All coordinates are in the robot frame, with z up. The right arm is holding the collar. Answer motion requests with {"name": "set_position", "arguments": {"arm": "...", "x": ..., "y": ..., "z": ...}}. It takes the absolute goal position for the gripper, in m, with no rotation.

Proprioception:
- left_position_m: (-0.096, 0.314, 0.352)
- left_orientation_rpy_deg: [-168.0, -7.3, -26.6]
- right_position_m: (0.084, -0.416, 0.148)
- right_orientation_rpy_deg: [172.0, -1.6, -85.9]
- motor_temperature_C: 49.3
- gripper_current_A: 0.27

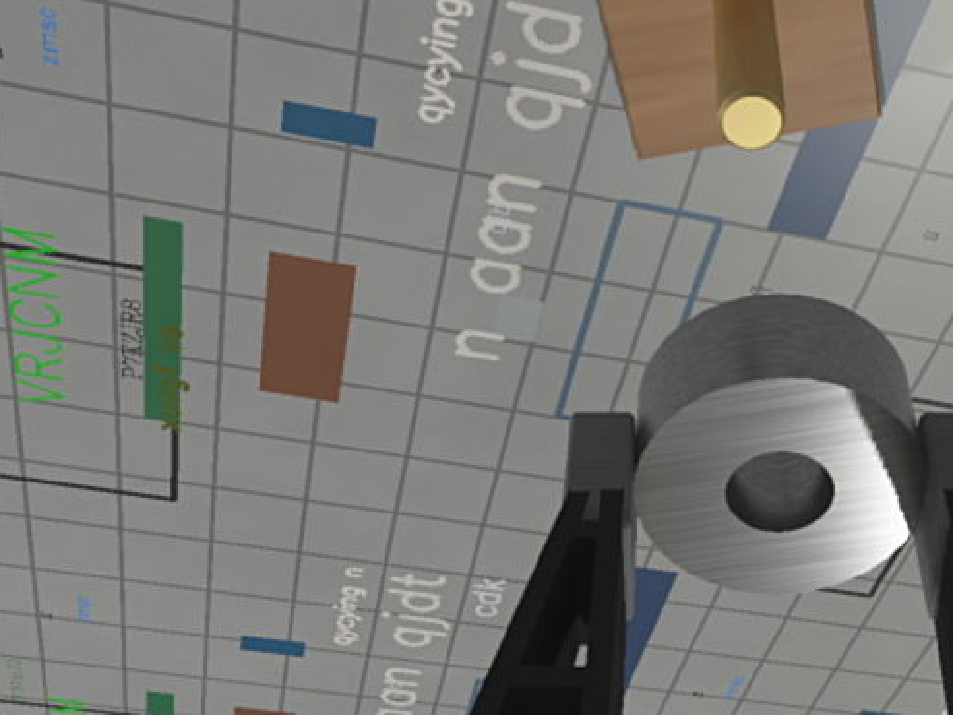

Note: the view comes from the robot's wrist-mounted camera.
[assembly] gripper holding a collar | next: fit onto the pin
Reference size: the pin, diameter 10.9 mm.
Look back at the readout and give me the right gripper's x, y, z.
(0.084, -0.416, 0.148)

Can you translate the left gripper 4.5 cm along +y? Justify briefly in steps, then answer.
Now at (-0.096, 0.314, 0.352)
Move by (0.000, 0.045, 0.000)
x: -0.096 + 0.000 = -0.096
y: 0.314 + 0.045 = 0.359
z: 0.352 + 0.000 = 0.352
=> {"name": "set_position", "arguments": {"arm": "left", "x": -0.096, "y": 0.359, "z": 0.352}}
